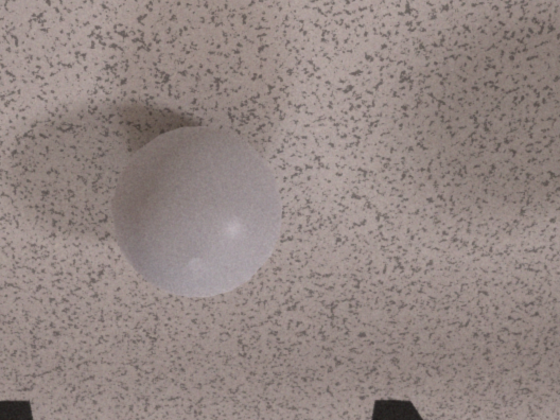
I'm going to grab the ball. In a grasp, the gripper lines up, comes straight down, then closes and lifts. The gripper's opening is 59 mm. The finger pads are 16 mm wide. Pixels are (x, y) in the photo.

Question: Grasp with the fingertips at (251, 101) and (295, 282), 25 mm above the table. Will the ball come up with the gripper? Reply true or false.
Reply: false
